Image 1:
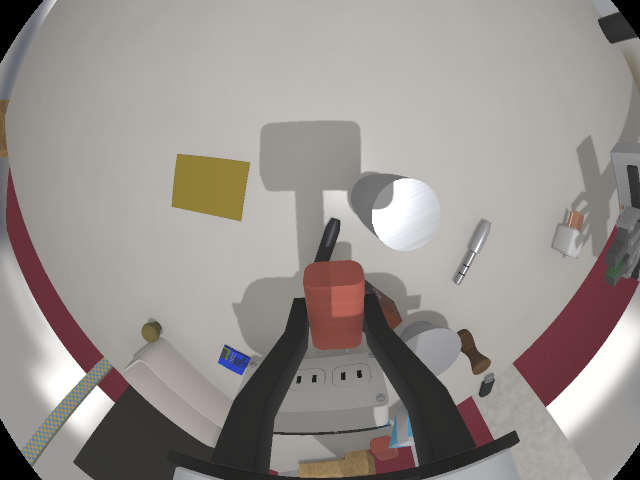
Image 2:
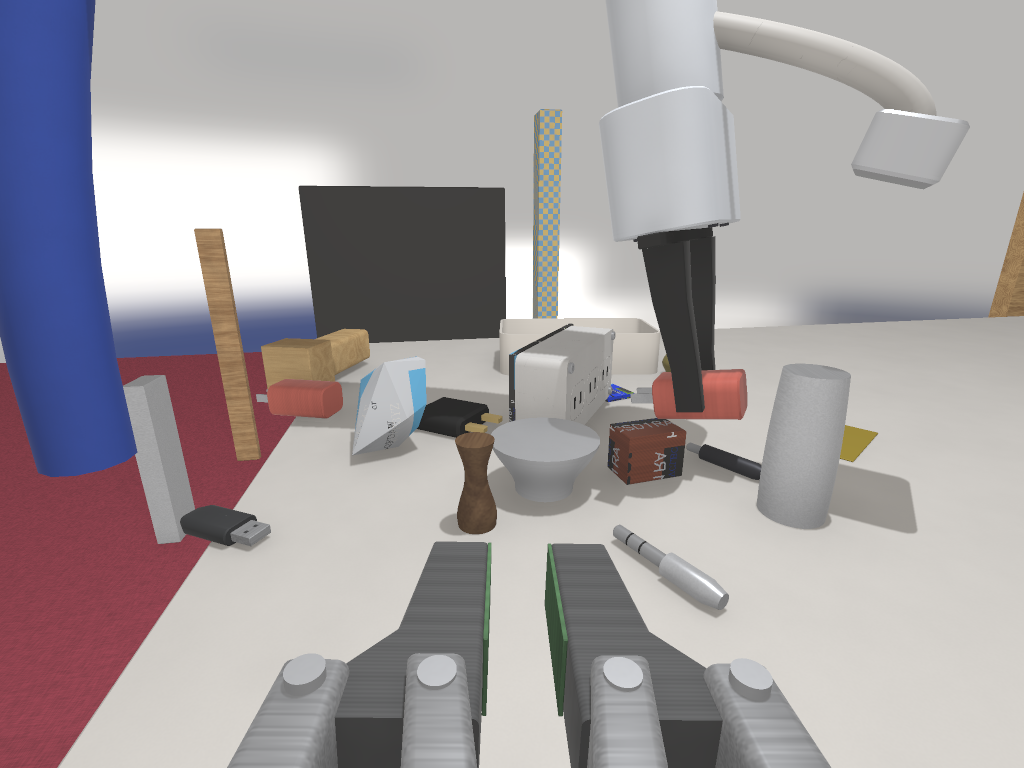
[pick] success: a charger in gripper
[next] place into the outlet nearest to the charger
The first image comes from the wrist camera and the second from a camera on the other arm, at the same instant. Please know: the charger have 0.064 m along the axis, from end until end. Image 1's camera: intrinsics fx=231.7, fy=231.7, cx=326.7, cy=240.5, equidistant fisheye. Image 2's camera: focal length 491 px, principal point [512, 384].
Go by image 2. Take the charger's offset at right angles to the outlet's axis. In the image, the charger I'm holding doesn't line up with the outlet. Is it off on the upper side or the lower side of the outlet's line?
upper
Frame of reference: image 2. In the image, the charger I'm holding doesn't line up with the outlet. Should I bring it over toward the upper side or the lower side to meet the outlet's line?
lower
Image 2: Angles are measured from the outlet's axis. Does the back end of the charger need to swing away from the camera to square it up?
Yes
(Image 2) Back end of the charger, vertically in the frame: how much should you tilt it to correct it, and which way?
8°, down
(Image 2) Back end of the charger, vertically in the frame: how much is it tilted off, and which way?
8°, up
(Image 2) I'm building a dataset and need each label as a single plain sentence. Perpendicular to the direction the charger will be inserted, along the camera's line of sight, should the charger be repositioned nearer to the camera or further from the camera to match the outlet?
It should be repositioned nearer to the camera.
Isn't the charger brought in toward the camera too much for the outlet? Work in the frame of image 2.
No
